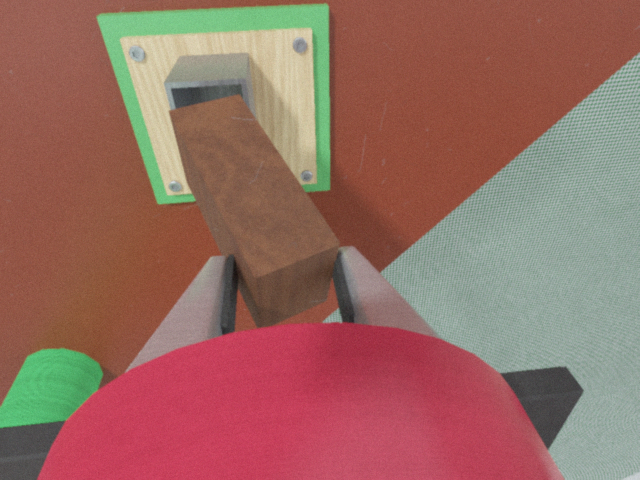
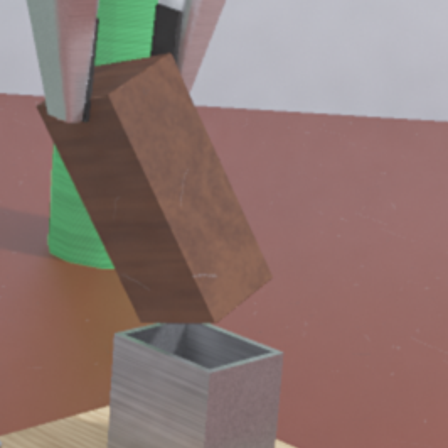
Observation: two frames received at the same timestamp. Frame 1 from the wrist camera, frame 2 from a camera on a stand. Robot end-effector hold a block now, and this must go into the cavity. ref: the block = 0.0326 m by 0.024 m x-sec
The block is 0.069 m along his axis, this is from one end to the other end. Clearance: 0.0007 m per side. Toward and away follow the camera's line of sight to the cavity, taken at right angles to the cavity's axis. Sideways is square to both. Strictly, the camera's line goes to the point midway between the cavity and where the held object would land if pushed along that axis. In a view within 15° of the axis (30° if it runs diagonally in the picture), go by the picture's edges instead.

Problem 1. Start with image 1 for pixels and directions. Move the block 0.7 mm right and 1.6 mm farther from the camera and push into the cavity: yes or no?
No. Swing the block's tail end 27° left and 9° closer to the camera, pivoting on its leading end. Then make that move, and slide it straight in.
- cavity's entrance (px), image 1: [214, 130]
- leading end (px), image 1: [211, 140]
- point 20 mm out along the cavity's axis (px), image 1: [210, 153]
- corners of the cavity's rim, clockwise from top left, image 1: [170, 88], [241, 84], [253, 167], [191, 172]
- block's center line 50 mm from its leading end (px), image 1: [269, 242]
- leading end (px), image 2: [206, 301]
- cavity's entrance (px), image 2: [198, 343]
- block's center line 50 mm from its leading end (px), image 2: [131, 141]
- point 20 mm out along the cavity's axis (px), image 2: [203, 274]
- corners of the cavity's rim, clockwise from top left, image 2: [124, 334], [188, 318], [273, 352], [209, 369]
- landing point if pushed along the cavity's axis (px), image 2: [203, 344]
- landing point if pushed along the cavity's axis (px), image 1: [214, 126]
